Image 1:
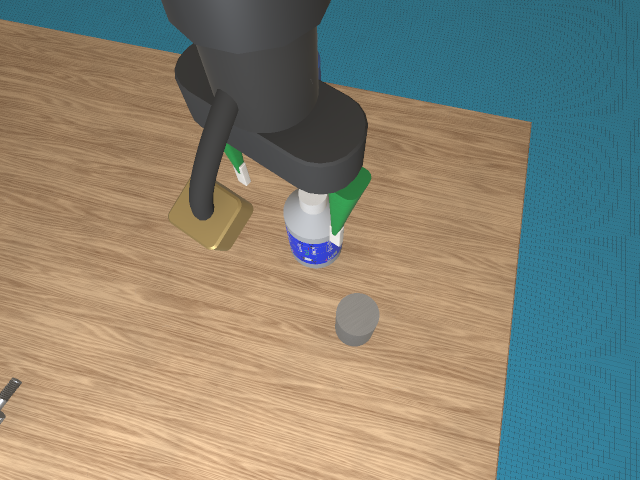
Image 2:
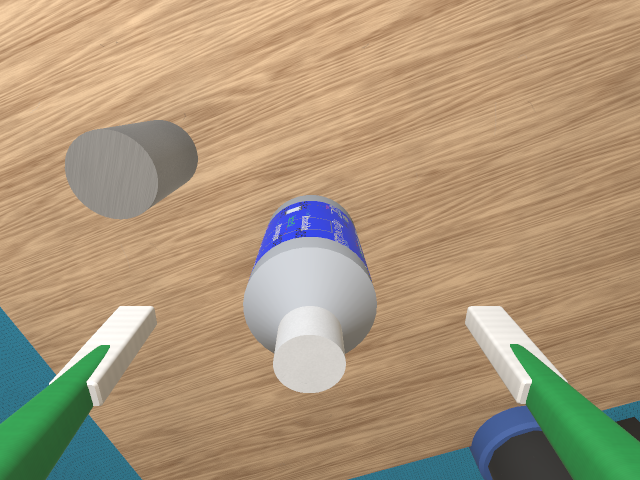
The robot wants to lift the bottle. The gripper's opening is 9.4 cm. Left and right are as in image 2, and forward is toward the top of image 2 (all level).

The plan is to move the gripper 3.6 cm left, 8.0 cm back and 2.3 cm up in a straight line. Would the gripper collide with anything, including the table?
No
